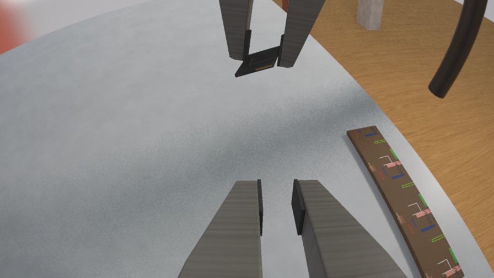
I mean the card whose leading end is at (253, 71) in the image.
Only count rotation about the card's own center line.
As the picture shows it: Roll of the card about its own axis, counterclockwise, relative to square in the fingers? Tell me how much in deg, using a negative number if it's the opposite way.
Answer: 27

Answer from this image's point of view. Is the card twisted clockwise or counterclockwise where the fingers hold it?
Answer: Counterclockwise

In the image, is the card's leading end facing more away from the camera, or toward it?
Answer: Toward

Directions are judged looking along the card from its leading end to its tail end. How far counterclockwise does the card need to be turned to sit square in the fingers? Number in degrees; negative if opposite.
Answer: -27

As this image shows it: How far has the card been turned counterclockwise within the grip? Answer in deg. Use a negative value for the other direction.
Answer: 27
